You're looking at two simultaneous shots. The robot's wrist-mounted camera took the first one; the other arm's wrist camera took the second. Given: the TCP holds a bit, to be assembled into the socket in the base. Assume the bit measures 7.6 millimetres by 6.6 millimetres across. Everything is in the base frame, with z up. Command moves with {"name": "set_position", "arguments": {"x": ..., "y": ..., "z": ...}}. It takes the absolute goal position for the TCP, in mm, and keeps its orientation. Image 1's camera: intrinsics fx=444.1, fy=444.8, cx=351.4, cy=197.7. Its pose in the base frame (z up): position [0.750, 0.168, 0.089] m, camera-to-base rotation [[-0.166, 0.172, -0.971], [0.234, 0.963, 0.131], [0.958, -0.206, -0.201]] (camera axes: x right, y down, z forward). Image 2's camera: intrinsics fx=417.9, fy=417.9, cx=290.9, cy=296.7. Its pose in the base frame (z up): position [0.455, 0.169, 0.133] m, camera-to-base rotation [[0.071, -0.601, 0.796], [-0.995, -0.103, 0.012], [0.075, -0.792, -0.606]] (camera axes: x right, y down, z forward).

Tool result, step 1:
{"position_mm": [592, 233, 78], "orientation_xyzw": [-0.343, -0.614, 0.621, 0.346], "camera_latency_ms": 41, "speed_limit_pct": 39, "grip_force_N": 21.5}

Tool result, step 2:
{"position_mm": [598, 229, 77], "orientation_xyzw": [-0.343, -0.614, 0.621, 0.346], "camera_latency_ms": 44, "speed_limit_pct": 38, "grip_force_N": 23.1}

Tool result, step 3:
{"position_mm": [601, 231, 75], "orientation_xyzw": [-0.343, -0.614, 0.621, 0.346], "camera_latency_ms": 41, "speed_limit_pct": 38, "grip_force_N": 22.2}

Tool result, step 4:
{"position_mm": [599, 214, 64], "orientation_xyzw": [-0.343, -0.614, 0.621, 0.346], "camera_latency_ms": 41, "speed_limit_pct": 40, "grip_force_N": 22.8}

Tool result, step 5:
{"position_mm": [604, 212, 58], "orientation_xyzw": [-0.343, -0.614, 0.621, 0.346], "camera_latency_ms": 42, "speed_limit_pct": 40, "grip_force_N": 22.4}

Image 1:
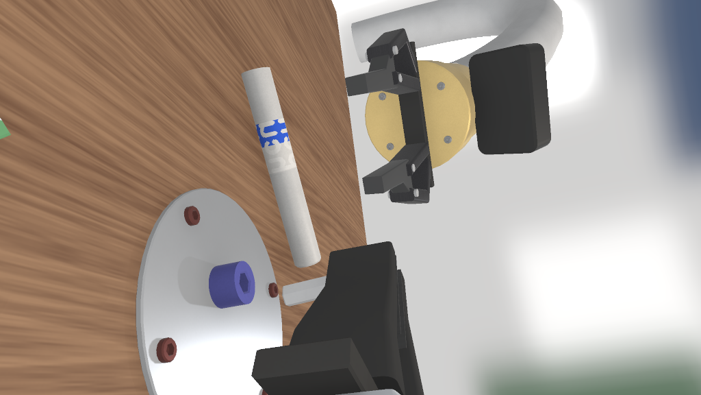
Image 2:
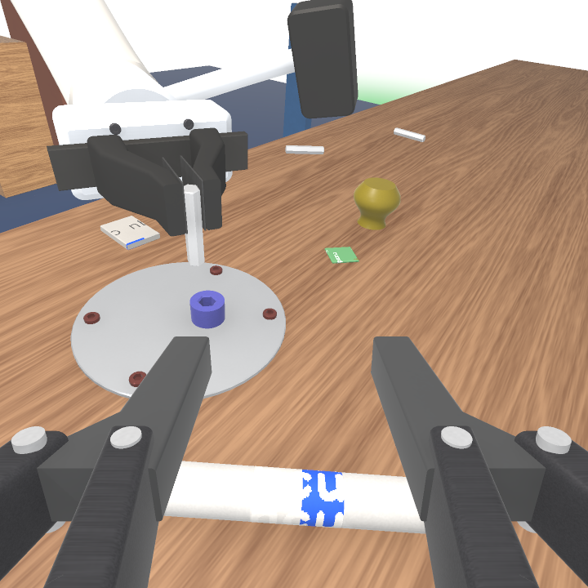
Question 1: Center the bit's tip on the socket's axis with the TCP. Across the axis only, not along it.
{"name": "set_position", "arguments": {"x": 598, "y": 206, "z": 58}}
